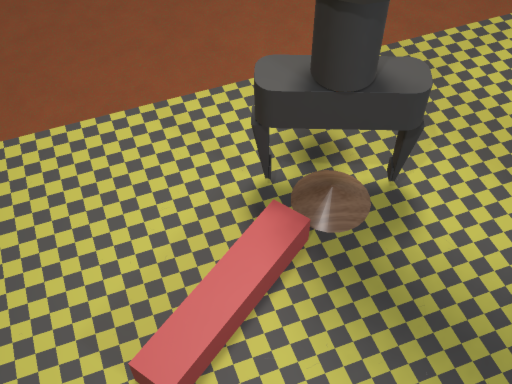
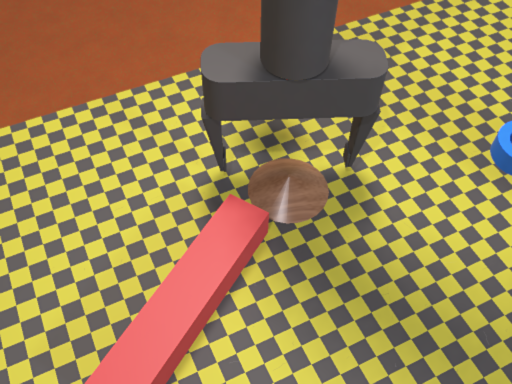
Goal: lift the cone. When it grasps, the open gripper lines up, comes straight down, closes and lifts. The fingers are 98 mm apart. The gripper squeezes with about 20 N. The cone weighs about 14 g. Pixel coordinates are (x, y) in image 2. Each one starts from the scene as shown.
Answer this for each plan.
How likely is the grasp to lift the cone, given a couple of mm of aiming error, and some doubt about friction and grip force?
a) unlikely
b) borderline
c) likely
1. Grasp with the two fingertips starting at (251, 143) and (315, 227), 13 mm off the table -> a
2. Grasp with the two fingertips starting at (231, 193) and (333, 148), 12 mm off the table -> a
